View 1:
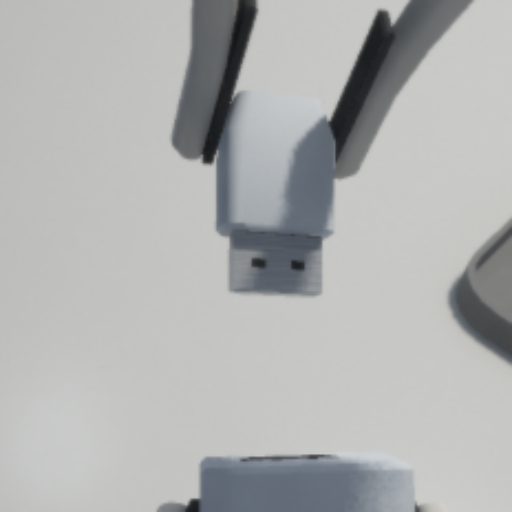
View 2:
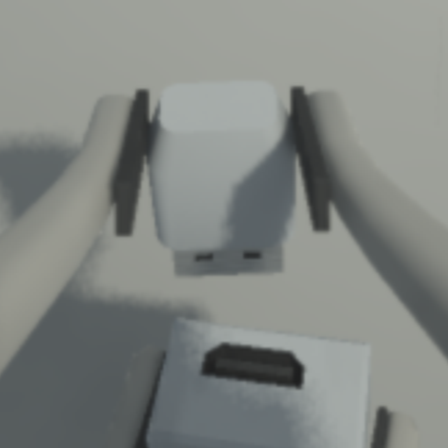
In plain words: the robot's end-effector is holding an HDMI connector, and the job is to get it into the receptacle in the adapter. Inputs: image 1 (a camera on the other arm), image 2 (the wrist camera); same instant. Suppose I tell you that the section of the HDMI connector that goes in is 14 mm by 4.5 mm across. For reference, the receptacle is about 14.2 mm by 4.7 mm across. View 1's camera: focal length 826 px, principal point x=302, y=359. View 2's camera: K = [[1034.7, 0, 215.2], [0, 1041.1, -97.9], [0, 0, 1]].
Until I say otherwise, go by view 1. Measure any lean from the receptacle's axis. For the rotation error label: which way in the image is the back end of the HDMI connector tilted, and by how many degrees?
Right, 1.9°
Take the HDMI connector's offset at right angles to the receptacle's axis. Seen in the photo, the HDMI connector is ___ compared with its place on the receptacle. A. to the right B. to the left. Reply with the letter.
B
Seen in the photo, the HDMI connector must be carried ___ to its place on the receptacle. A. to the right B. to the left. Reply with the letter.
A
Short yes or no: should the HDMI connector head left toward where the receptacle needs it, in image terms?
No
